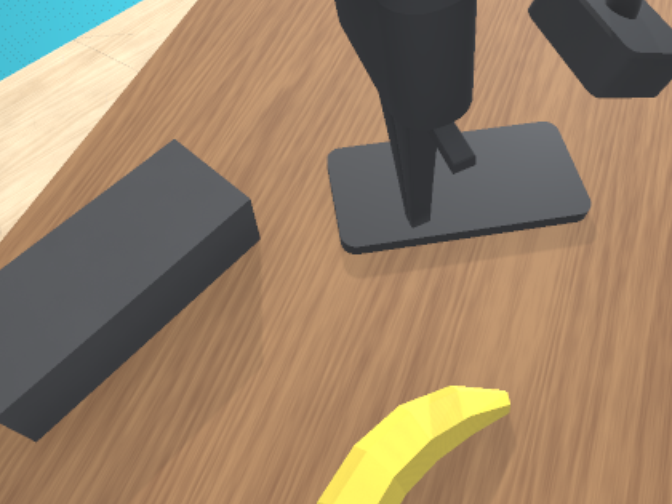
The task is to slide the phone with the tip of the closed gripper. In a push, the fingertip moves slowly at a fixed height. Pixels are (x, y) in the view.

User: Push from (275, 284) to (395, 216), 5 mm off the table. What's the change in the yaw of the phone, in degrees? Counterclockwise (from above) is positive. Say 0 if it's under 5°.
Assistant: 0
